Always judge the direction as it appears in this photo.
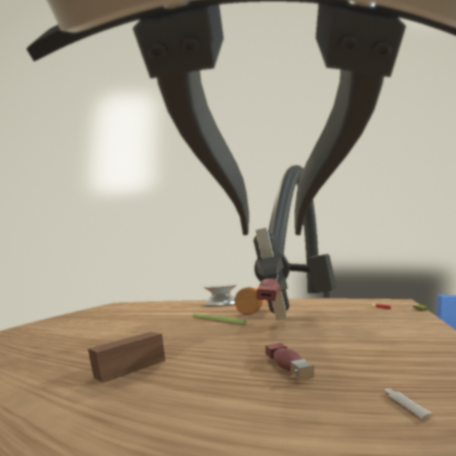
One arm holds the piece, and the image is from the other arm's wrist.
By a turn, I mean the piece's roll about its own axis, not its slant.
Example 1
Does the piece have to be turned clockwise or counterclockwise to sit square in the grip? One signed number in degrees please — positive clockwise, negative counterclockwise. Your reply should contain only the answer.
-17
